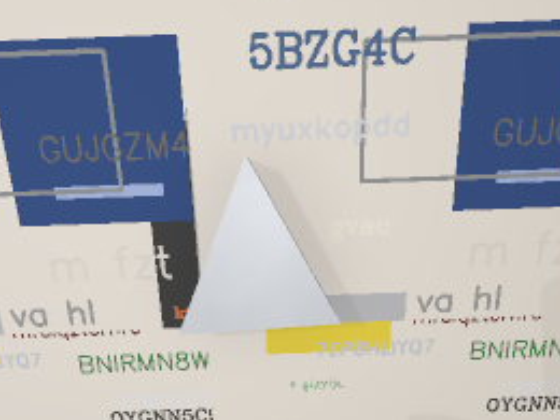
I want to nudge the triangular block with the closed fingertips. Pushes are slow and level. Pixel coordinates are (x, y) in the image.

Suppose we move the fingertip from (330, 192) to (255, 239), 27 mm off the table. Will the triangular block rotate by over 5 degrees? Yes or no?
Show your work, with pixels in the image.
In the image, it goes mostly left.
The center of mass is at (256, 268).
The push's line passes above the center of mass.
Pushing left, above the center of mass, turns it counterclockwise.
Answer: Yes
